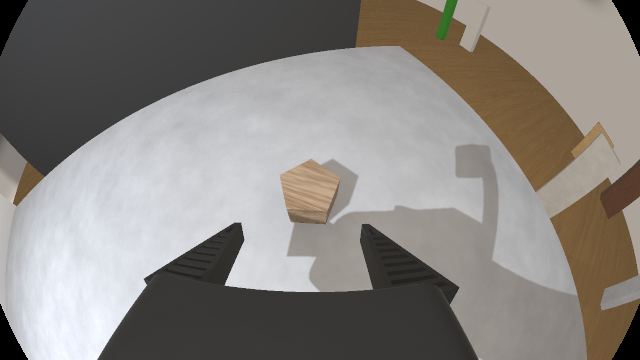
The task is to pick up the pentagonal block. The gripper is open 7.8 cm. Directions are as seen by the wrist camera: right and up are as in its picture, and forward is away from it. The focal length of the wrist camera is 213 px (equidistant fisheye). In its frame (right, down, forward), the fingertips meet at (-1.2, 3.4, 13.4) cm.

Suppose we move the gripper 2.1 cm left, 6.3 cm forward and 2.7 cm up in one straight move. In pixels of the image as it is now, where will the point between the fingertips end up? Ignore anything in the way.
(283, 187)

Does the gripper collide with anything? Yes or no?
Yes

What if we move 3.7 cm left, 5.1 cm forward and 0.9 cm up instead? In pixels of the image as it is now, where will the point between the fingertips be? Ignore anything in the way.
(264, 208)

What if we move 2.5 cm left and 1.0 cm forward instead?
(267, 229)
